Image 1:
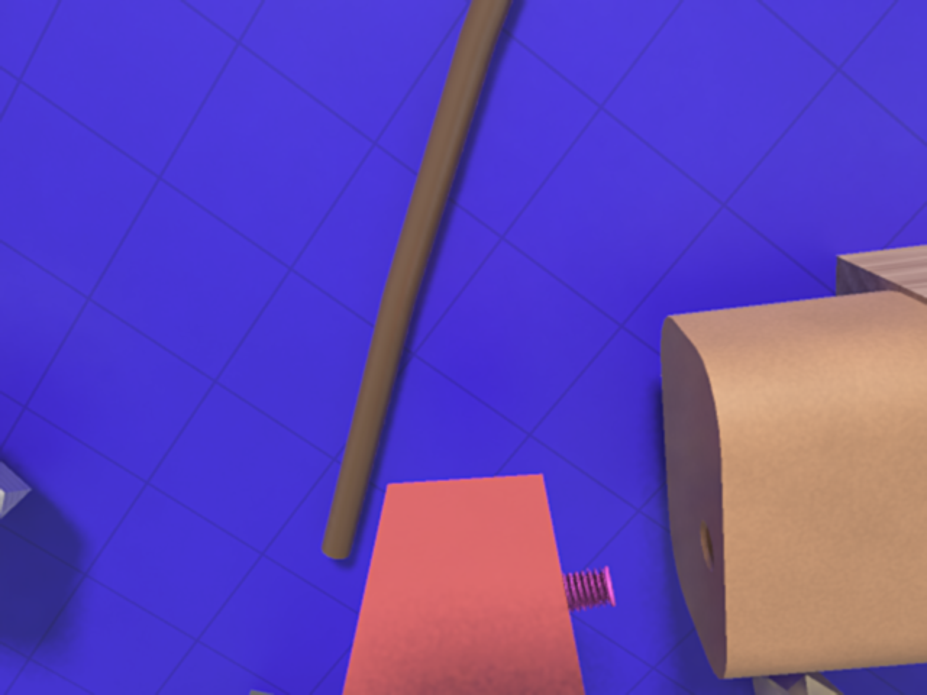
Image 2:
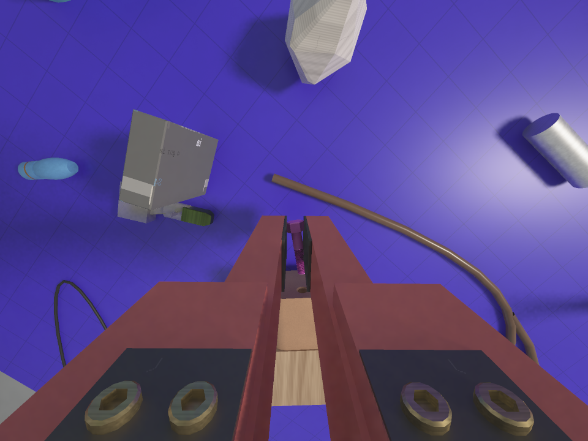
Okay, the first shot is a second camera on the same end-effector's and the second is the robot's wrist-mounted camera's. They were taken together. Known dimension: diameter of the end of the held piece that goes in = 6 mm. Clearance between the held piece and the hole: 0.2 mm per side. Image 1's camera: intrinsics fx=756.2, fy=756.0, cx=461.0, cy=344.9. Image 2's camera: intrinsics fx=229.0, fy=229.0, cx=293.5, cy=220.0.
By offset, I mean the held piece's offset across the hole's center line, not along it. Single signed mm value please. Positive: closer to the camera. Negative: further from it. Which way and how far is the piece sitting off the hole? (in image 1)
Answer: 7.0
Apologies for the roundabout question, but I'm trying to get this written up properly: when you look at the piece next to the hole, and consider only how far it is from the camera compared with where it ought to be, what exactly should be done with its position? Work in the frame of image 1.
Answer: Move it farther from the camera
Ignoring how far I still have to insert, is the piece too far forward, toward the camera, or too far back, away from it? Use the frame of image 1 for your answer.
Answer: It's too far forward.
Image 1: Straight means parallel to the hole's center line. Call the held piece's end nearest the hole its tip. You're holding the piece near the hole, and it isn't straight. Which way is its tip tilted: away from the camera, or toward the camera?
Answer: toward
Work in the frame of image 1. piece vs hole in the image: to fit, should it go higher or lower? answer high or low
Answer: high
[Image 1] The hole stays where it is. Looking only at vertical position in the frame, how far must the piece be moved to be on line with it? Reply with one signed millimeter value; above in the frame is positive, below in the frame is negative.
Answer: +4.6 mm
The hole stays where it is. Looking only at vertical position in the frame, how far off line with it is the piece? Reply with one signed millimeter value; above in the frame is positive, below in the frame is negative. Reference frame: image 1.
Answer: -4.6 mm
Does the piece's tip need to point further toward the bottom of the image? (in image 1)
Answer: Yes
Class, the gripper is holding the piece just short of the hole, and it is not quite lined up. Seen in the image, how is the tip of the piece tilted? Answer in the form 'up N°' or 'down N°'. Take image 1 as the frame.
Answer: up 4°
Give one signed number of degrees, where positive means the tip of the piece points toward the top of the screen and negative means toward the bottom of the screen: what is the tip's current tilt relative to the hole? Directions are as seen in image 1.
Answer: 4
